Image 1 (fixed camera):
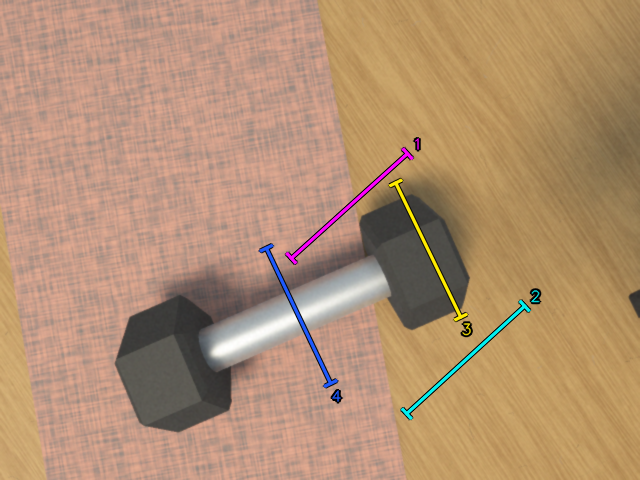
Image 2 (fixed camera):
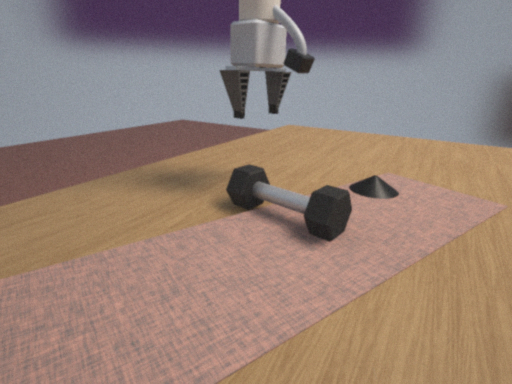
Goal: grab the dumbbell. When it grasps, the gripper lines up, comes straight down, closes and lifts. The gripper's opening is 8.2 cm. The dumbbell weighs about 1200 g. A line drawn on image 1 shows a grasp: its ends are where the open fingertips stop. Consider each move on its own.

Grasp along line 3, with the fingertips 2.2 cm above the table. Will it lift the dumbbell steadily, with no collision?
No.

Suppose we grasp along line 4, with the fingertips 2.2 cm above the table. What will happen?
It's held firmly, and lifts cleanly.
